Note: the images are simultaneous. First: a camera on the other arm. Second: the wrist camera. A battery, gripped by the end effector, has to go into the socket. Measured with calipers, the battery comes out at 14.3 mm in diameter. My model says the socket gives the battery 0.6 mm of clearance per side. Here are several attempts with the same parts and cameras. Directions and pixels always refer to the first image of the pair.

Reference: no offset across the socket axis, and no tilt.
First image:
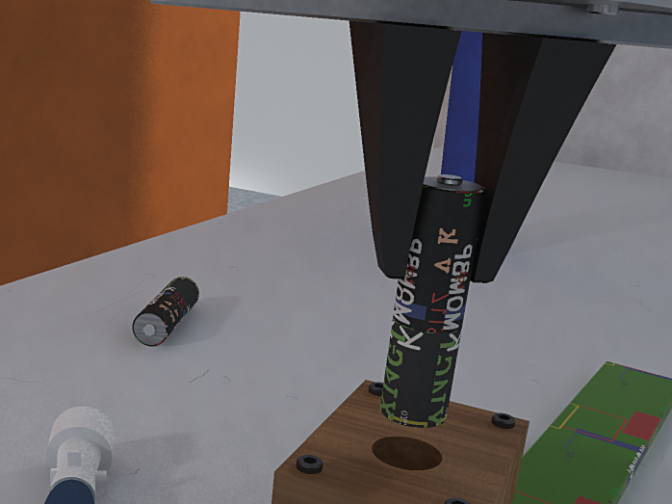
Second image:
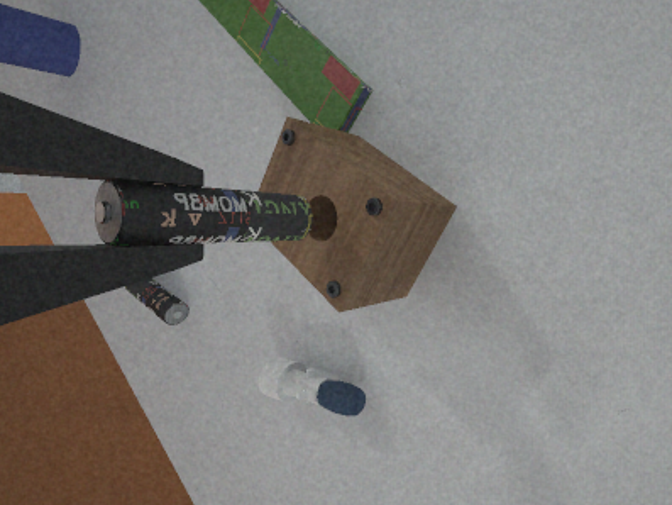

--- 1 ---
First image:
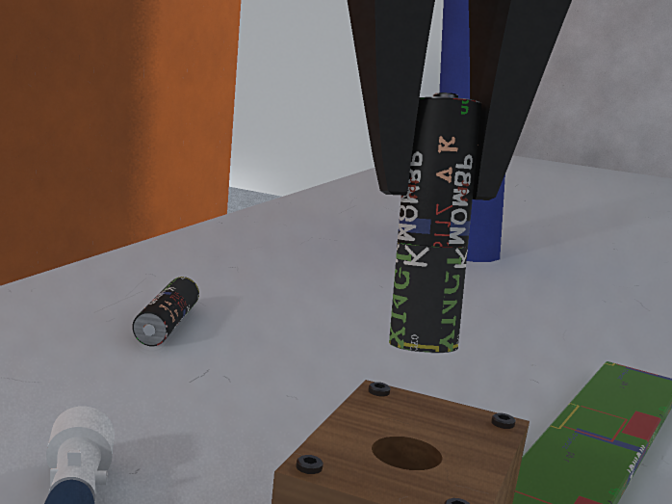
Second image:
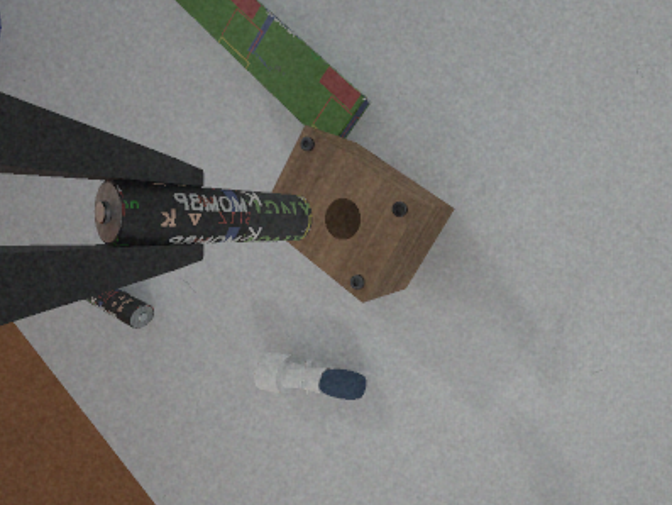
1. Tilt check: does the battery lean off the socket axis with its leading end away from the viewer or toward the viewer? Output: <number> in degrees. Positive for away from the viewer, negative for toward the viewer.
-10
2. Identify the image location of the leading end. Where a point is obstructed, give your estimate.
(423, 347)

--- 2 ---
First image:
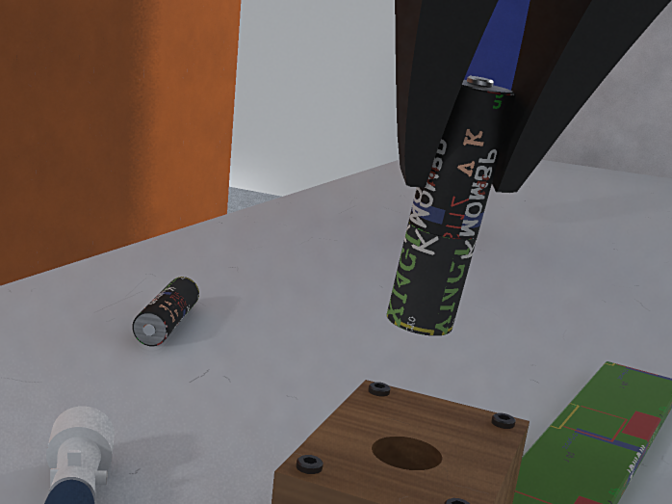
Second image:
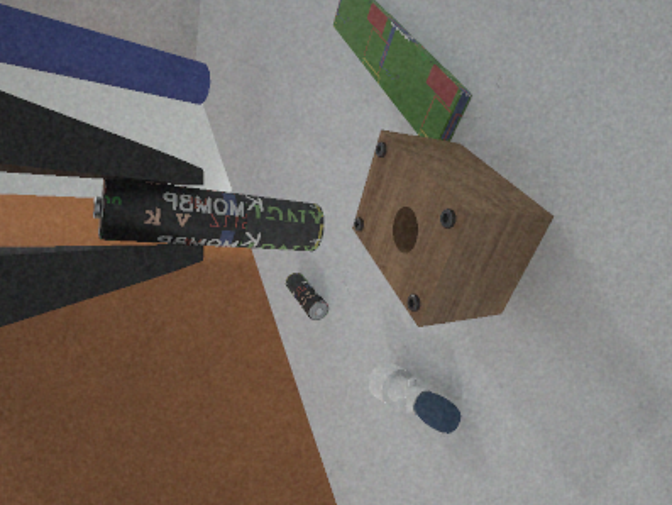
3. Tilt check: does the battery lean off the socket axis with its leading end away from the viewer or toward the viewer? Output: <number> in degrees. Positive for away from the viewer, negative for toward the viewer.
2
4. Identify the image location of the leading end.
(418, 323)

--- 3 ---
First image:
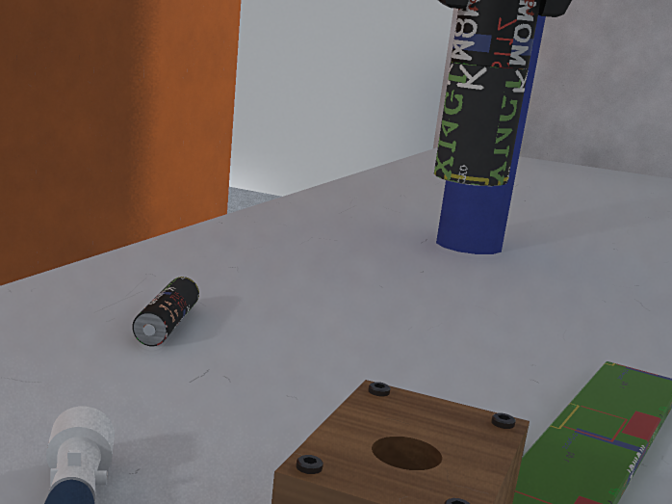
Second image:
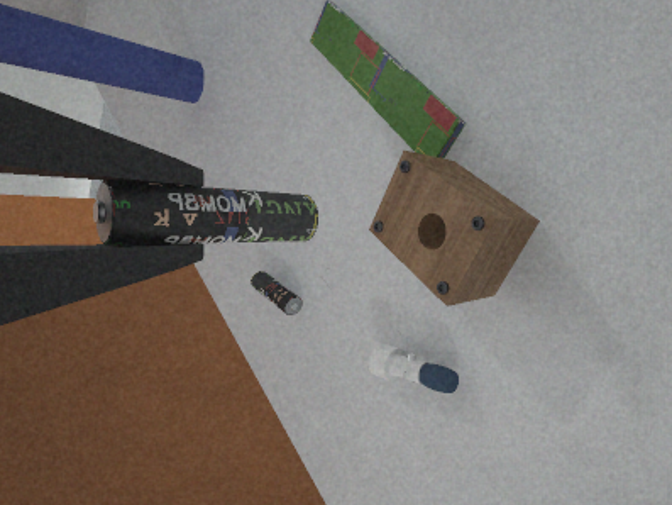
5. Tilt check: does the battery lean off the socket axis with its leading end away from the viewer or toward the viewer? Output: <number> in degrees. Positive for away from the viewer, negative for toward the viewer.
0
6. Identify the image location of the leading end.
(470, 179)

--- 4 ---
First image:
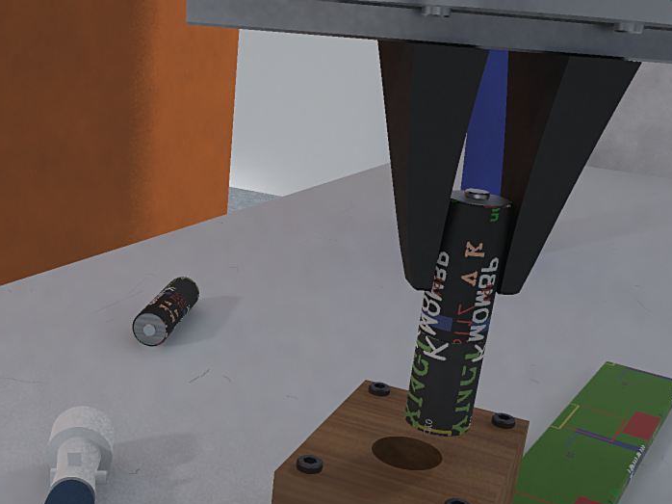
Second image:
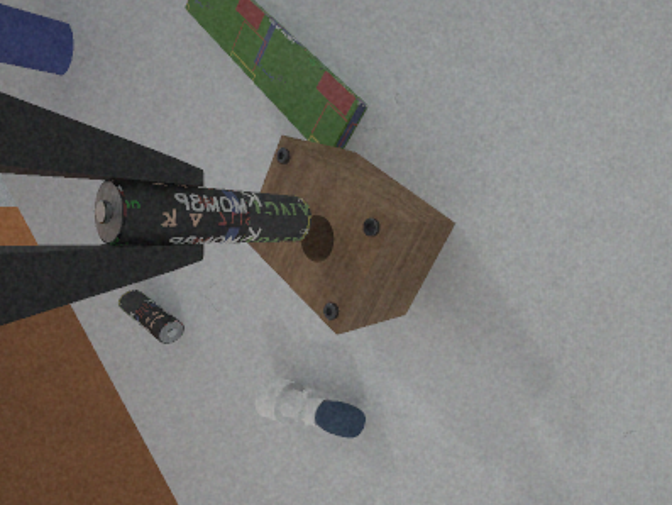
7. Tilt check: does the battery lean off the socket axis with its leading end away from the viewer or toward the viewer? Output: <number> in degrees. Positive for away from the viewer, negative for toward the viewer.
0
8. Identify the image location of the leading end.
(436, 422)
